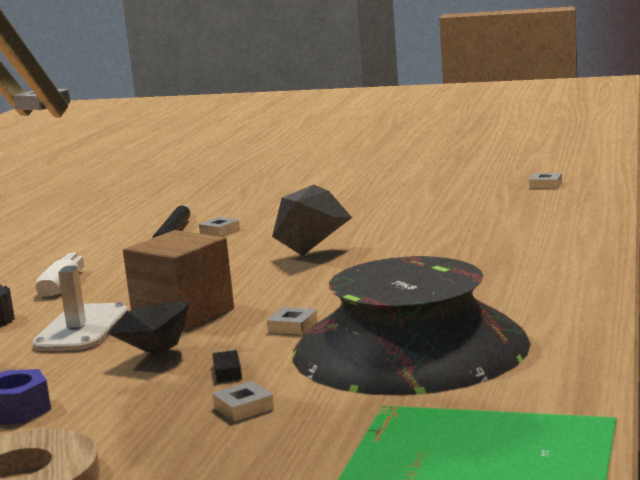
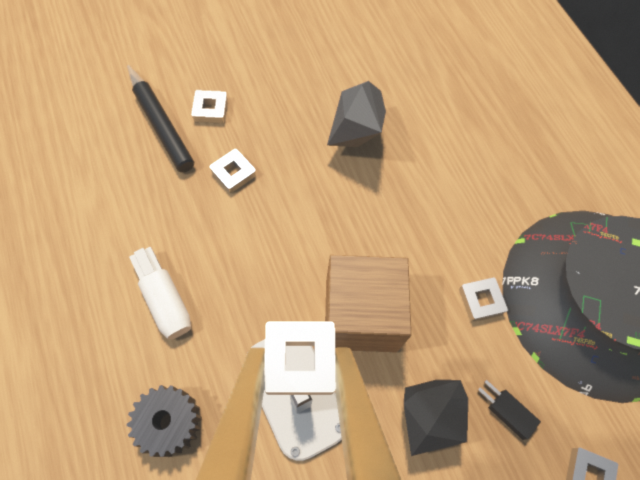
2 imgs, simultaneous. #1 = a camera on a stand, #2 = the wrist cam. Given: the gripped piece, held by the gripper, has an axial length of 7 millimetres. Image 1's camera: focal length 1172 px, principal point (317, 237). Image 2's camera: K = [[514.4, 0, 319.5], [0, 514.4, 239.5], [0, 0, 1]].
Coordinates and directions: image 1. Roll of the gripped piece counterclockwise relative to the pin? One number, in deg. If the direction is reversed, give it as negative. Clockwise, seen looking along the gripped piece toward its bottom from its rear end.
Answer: -26

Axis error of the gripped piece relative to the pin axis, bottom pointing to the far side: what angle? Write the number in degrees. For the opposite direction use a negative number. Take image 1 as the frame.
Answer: 0
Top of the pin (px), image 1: (67, 267)
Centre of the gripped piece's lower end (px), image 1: (43, 106)
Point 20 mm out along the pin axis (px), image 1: (61, 227)
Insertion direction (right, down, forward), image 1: [0.09, 0.96, 0.27]
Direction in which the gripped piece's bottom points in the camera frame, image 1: [0.09, 0.96, 0.27]
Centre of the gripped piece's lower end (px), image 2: (300, 360)
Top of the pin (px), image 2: (300, 395)
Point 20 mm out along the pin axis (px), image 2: (300, 388)
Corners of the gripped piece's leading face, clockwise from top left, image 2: (267, 327), (332, 327), (333, 395), (265, 395)
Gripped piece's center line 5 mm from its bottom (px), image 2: (300, 357)
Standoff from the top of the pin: 79 mm
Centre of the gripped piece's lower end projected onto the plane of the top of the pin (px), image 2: (300, 395)
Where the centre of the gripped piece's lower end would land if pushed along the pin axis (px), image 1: (67, 267)

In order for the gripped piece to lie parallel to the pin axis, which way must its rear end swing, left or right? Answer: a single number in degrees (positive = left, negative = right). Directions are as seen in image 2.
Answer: 0

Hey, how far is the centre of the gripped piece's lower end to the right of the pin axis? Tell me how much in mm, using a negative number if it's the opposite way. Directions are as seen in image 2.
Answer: 0
